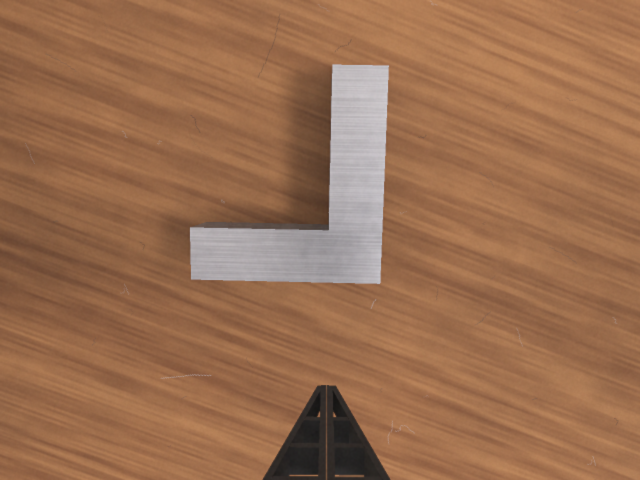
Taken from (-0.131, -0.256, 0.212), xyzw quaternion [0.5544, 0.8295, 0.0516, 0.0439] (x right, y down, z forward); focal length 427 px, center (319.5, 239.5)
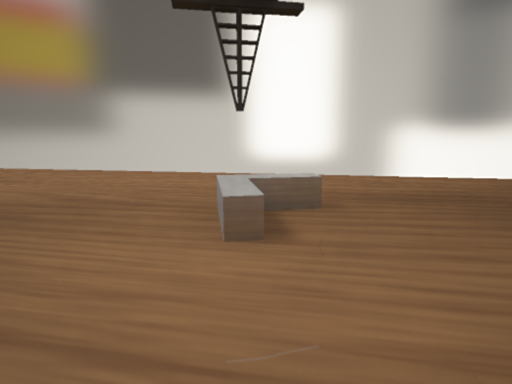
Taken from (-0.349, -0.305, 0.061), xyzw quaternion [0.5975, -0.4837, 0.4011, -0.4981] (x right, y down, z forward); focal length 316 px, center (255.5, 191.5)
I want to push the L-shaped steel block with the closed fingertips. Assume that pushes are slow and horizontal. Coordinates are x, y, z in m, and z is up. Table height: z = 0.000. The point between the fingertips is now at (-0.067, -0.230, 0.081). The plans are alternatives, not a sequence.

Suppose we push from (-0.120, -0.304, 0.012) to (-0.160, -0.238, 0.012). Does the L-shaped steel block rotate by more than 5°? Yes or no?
Yes

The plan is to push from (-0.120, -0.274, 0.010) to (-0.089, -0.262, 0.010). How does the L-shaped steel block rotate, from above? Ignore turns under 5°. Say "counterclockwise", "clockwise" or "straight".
counterclockwise

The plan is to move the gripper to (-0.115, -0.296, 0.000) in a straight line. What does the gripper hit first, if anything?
The L-shaped steel block

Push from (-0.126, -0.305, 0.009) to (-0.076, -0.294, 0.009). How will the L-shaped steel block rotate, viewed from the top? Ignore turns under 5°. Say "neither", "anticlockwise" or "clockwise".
anticlockwise

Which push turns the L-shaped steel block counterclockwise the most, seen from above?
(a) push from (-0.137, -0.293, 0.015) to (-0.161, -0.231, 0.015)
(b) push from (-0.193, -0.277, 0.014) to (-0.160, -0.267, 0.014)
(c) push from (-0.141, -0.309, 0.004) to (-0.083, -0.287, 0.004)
(c)

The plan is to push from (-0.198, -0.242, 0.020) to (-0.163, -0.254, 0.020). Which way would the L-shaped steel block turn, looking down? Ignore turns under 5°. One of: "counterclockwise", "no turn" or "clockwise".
counterclockwise
